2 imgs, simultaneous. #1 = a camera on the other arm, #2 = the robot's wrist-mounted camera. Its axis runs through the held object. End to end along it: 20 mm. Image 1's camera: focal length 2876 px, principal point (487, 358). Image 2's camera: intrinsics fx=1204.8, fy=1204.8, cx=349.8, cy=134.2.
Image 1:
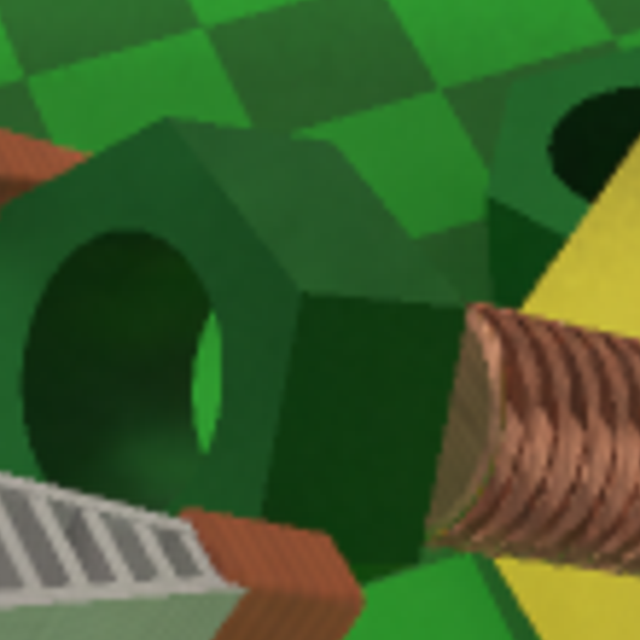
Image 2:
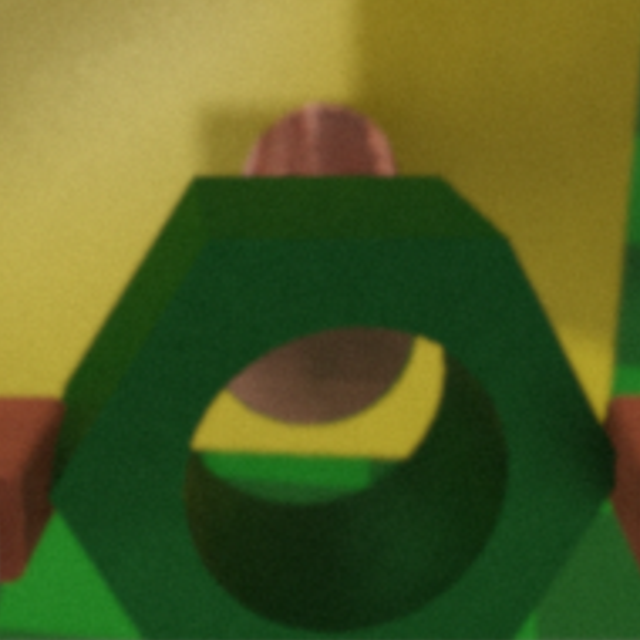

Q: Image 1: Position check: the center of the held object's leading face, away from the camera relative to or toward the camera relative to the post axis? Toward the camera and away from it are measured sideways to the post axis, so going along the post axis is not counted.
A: toward
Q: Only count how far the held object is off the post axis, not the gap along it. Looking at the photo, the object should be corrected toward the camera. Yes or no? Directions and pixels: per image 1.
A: No
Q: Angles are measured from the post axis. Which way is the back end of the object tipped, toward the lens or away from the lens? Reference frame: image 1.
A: Toward the lens
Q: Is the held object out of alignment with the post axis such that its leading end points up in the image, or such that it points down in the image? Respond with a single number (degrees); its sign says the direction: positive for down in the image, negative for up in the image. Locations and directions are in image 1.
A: -5
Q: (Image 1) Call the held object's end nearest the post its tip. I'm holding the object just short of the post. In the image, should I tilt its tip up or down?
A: Down
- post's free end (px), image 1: (413, 417)
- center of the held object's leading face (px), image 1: (290, 387)
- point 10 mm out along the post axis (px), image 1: (329, 401)
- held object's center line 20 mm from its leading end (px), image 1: (122, 377)
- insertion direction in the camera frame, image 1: [0.75, 0.15, 0.65]
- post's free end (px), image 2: (309, 327)
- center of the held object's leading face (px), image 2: (310, 378)
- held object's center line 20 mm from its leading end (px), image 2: (349, 481)
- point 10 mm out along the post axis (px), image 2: (305, 365)
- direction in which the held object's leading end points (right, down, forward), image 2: [-0.18, -0.20, 0.96]
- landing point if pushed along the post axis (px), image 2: (315, 317)
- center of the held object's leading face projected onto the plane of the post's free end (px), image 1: (422, 412)
